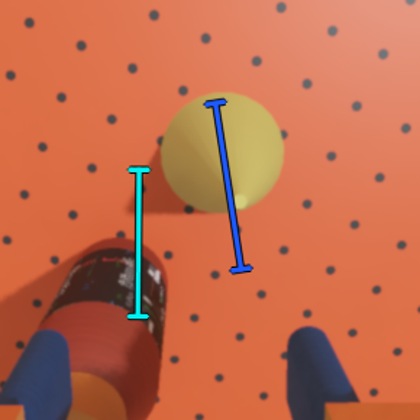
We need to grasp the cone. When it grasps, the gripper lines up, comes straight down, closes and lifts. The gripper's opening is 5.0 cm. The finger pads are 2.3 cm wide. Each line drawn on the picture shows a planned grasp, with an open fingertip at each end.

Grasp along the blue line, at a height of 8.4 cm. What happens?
It's held firmly, and lifts cleanly.
